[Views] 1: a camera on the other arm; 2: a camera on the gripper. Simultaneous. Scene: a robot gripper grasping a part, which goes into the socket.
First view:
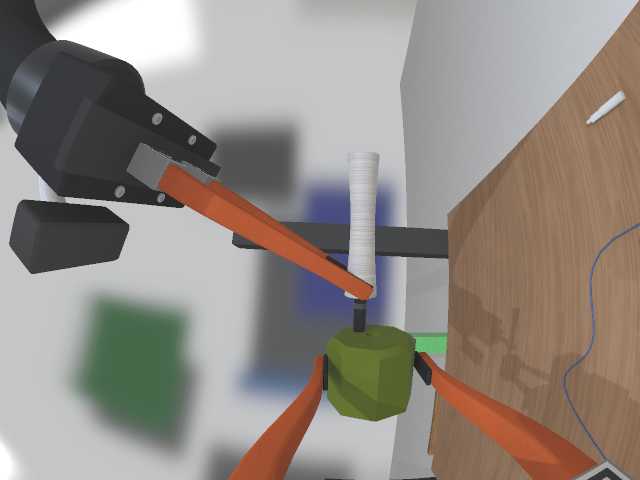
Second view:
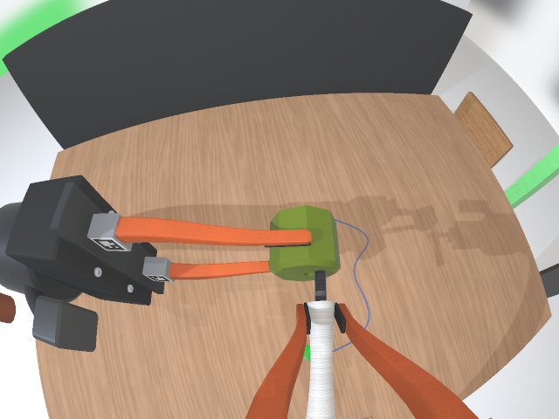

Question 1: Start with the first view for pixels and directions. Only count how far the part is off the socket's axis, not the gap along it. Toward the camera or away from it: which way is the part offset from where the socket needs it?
Away
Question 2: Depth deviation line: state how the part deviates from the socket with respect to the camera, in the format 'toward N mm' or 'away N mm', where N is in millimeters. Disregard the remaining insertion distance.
away 4 mm
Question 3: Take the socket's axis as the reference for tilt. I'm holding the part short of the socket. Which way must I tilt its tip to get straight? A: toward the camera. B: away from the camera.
A
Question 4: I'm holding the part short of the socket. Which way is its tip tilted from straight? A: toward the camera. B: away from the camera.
B
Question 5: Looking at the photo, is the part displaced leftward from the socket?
Yes
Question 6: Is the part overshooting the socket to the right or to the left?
left
